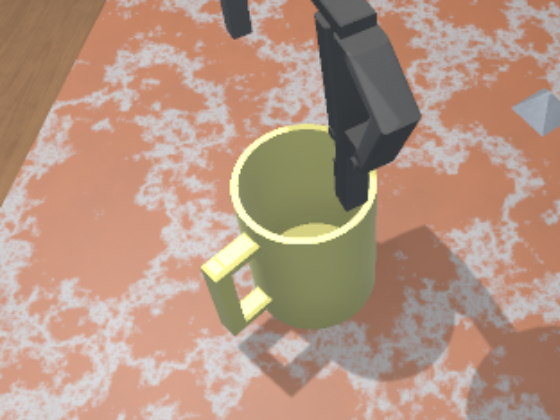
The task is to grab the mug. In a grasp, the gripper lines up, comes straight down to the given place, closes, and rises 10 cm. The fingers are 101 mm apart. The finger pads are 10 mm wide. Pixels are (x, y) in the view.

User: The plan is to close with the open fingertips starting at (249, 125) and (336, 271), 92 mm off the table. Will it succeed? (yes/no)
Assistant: yes
